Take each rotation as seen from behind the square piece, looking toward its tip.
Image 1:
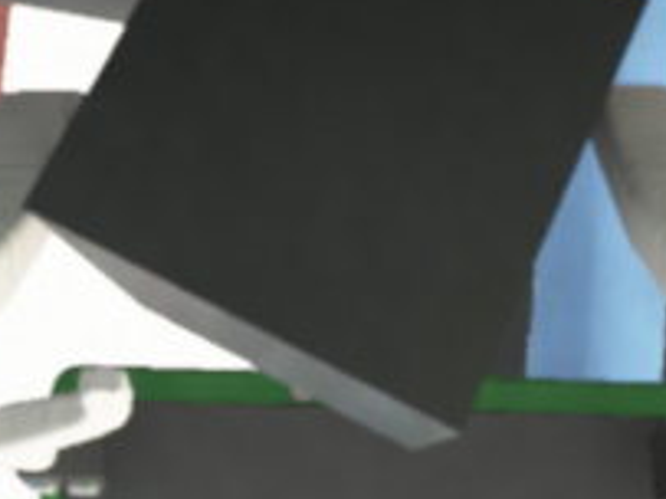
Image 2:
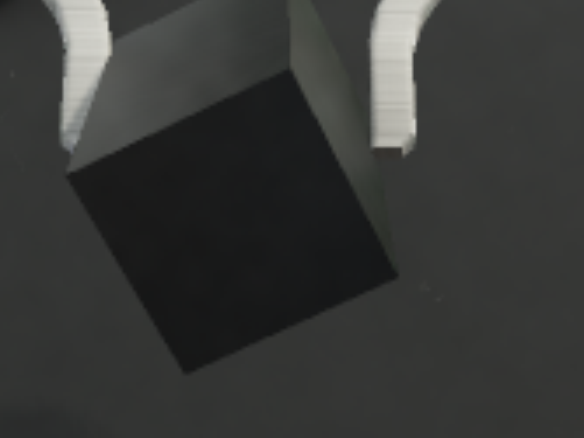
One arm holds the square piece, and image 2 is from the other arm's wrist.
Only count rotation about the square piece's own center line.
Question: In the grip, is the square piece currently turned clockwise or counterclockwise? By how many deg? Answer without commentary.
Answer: Clockwise, 27°
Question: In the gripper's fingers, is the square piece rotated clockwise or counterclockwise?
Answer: Clockwise
